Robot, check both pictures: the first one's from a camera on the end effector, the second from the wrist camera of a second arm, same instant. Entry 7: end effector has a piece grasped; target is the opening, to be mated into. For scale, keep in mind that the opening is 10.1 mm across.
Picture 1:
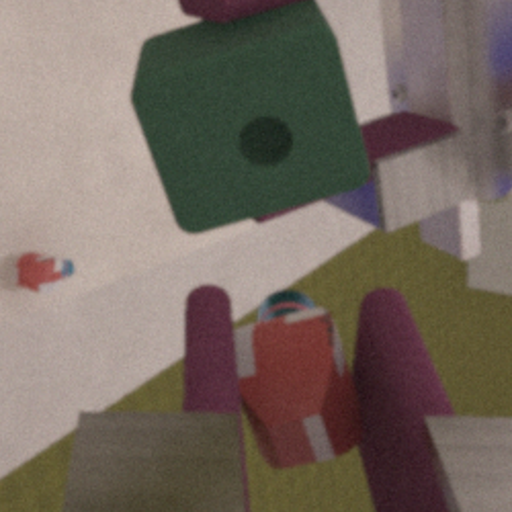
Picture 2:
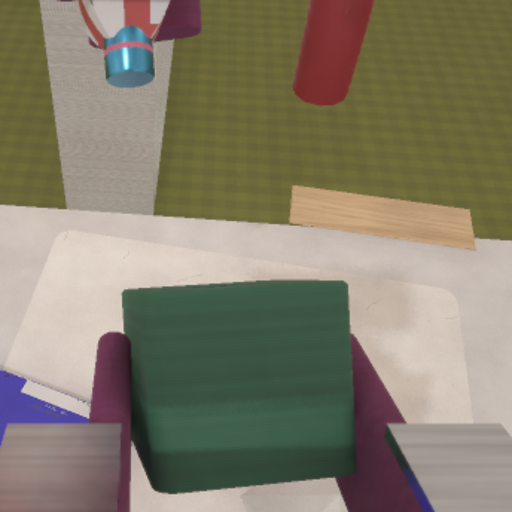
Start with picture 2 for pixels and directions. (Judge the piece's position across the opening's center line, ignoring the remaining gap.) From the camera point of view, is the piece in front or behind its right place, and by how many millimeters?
Behind, 1 mm

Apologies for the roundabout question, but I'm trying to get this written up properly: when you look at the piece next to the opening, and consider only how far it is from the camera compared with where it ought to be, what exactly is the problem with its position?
It's too far from the camera

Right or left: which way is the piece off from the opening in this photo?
It's off to the left.

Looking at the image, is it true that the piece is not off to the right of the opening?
Yes
